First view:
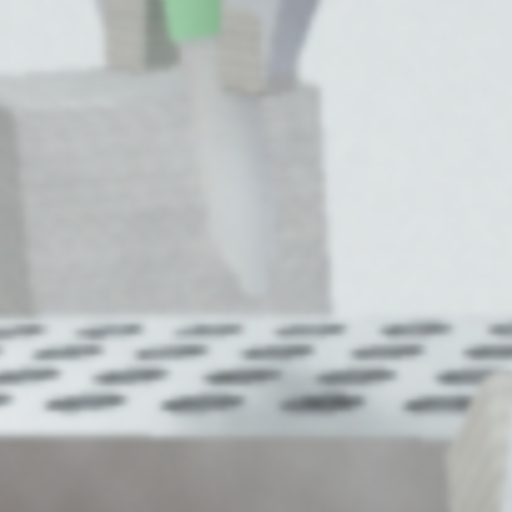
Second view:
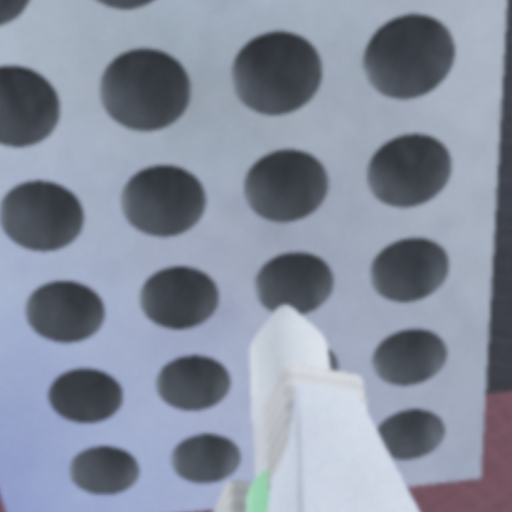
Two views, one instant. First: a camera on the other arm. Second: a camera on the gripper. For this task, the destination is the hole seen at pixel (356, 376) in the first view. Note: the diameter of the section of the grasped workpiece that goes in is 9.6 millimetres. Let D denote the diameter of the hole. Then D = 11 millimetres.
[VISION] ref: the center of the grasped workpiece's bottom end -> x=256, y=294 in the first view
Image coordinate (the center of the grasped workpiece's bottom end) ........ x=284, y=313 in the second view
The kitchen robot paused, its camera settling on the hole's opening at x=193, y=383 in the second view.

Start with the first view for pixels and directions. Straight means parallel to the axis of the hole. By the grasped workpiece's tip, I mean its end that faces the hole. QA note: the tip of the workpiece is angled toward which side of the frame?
Right
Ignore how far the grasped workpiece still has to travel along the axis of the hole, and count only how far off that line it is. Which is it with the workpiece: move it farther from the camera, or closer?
Move it closer to the camera, 18.6 mm.
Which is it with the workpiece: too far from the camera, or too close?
Too far from the camera, 18.6 mm.
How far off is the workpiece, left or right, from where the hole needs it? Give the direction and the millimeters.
12.8 mm left
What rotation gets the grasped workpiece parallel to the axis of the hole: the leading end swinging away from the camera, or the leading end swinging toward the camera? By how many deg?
toward, 1°
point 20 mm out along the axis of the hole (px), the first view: x=348, y=221
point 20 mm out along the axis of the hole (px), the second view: x=199, y=483
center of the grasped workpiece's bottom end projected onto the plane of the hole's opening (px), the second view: x=278, y=274
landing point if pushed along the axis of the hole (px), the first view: x=260, y=355
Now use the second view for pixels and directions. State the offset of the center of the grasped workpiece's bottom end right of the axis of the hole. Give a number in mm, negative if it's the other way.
13.5
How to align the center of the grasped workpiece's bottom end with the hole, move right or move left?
left
